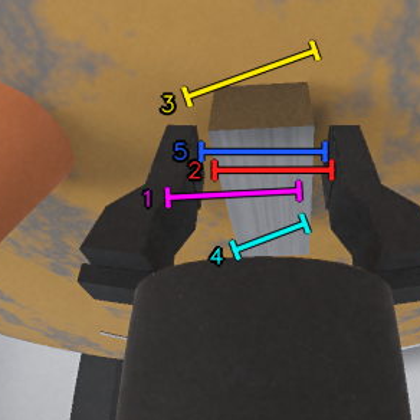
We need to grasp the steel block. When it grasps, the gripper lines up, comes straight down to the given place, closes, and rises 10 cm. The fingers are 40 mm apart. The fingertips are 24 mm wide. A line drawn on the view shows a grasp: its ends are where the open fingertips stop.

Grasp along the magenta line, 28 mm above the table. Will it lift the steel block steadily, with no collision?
No
